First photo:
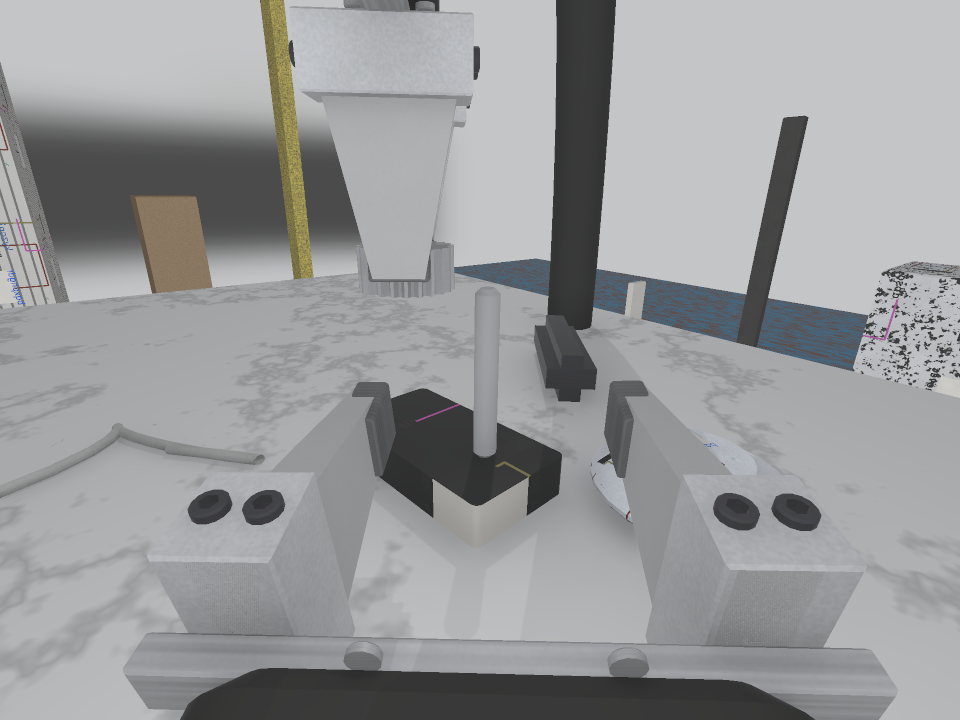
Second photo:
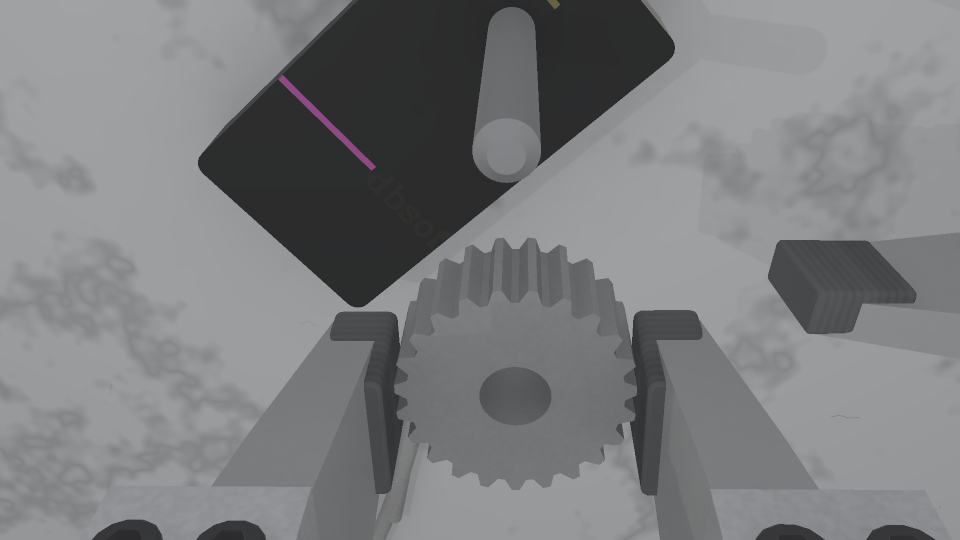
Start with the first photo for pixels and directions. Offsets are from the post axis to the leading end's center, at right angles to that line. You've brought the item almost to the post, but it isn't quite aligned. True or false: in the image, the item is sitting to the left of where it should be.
True
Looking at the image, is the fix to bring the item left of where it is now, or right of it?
The fix is to bring it right.
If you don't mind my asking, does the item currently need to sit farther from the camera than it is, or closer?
farther
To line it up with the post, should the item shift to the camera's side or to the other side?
the other side
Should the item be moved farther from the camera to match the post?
Yes
